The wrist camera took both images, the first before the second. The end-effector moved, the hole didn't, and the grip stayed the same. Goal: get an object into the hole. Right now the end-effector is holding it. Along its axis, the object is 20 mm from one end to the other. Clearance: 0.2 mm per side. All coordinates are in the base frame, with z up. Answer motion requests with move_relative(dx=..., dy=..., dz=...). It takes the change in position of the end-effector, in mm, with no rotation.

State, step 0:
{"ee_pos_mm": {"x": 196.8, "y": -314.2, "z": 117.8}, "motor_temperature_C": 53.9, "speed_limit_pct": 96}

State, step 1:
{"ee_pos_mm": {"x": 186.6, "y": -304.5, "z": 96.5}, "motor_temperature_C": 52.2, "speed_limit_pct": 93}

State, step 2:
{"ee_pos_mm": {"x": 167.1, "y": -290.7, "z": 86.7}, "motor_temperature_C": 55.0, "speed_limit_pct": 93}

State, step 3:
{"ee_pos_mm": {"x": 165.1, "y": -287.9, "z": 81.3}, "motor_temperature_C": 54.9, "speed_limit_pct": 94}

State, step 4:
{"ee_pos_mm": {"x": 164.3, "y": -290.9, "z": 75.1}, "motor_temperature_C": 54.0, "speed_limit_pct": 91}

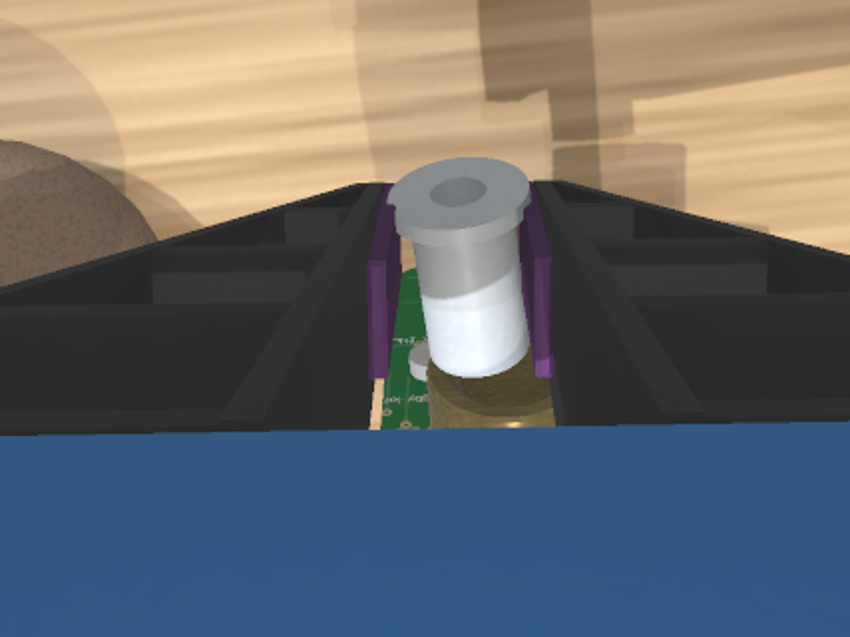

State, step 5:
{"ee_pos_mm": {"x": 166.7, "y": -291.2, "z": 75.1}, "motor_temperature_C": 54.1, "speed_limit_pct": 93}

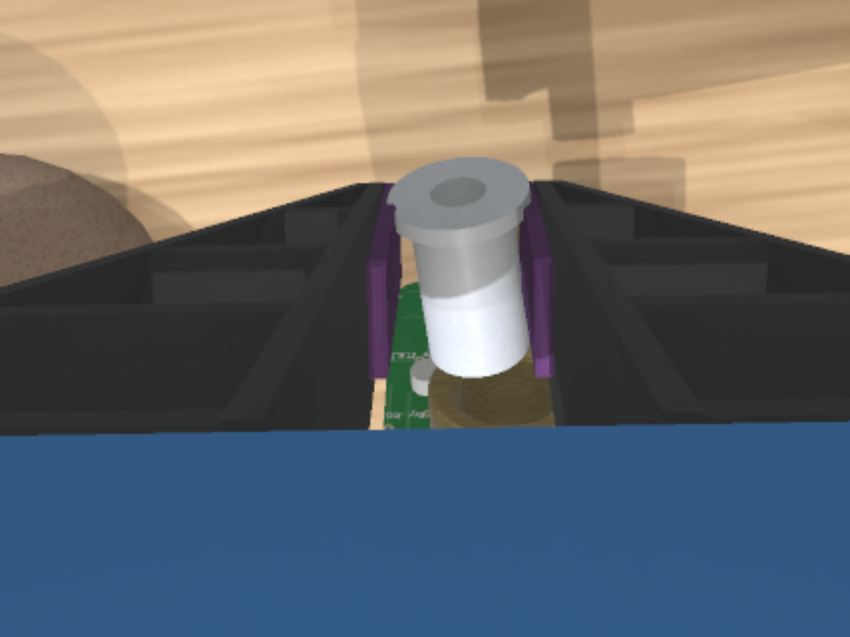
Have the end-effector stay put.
move_relative(dx=0.0, dy=0.0, dz=0.0)
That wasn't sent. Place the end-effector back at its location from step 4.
move_relative(dx=-2.4, dy=0.3, dz=0.0)
